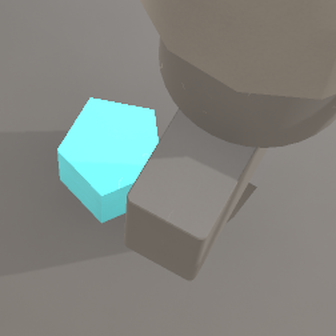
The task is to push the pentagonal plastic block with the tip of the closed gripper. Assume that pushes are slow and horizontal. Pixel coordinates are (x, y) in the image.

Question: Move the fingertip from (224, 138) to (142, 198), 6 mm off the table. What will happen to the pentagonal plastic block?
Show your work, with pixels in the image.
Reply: In the image, it goes mostly left.
The center of mass is at (112, 159). Projected to the push's height, it's at (112, 169).
The push's line passes below the center of mass.
Pushing left, below the center of mass, turns it clockwise.
Answer: It slides, and turns clockwise by about 35° (seen from above).
